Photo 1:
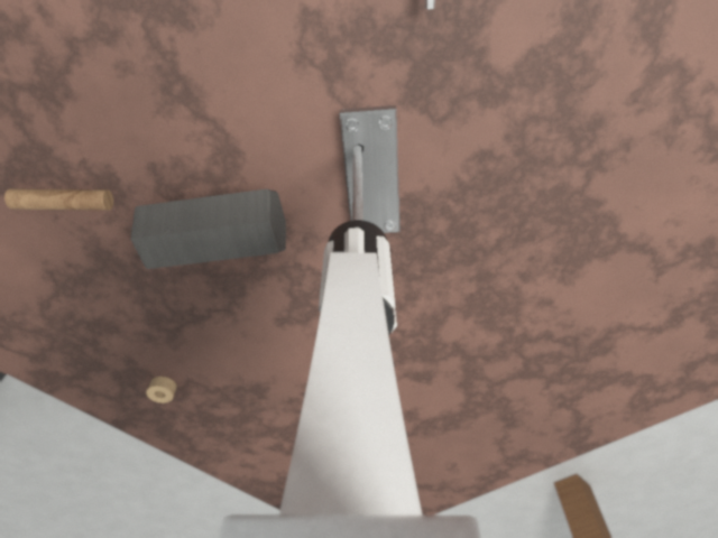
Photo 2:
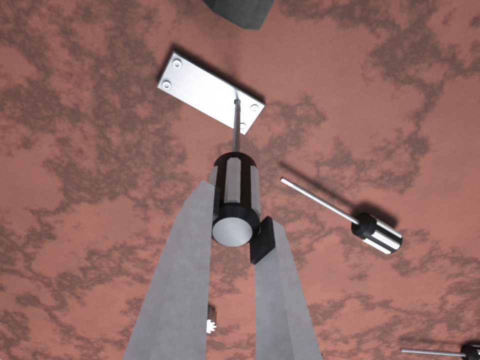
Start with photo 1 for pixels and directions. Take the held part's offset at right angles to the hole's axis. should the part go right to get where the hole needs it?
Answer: yes
